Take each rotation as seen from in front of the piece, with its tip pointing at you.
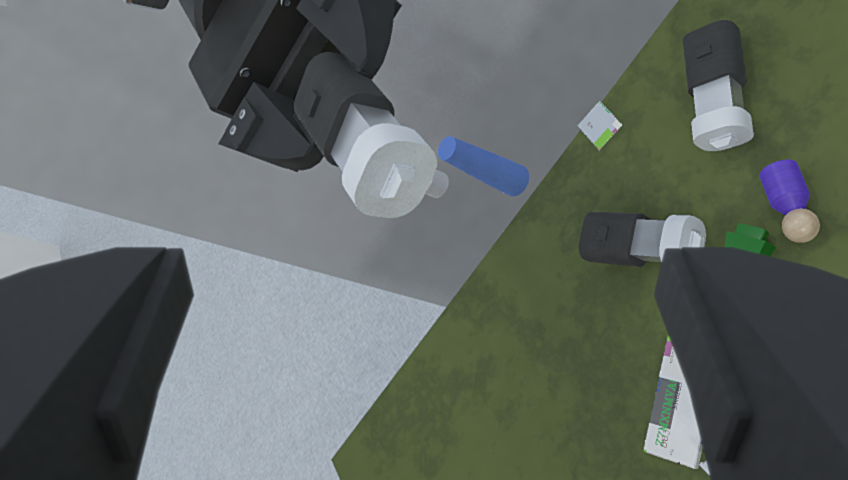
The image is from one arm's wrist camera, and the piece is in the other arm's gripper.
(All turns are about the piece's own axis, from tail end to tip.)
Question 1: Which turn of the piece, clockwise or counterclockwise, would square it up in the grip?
Clockwise
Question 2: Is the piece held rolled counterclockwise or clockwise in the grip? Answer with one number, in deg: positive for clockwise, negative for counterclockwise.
-12
